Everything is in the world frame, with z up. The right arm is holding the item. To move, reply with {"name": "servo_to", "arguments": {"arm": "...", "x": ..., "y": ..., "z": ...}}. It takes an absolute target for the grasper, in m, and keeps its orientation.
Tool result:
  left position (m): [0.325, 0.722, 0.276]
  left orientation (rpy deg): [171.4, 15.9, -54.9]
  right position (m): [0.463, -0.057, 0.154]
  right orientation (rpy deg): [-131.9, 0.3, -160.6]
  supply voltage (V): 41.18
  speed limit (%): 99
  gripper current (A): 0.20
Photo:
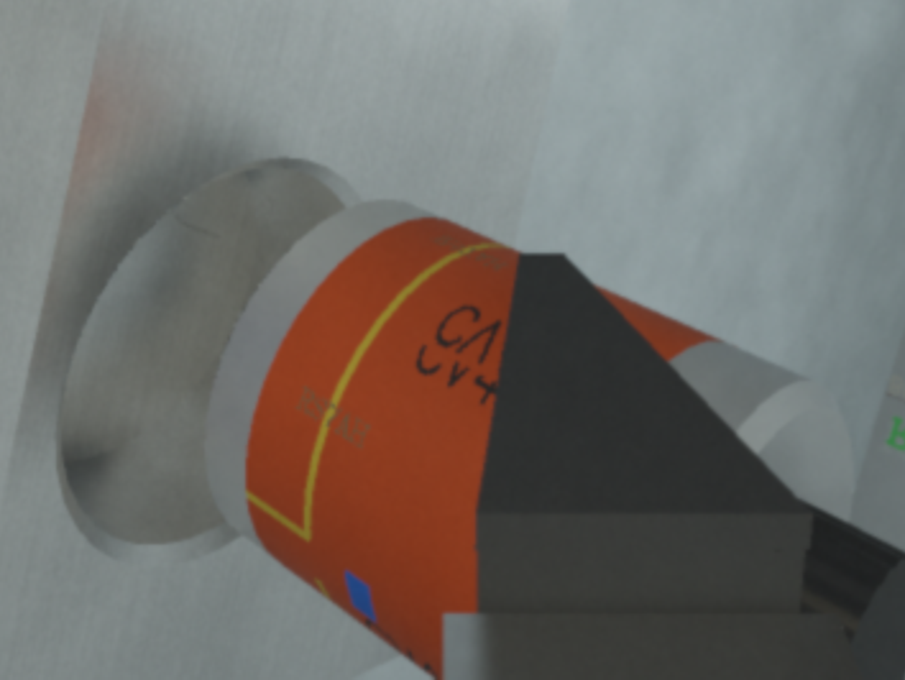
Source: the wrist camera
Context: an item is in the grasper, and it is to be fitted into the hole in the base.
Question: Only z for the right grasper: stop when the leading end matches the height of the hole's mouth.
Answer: {"name": "servo_to", "arguments": {"arm": "right", "x": 0.463, "y": -0.057, "z": 0.138}}

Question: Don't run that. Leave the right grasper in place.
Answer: {"name": "servo_to", "arguments": {"arm": "right", "x": 0.463, "y": -0.057, "z": 0.154}}
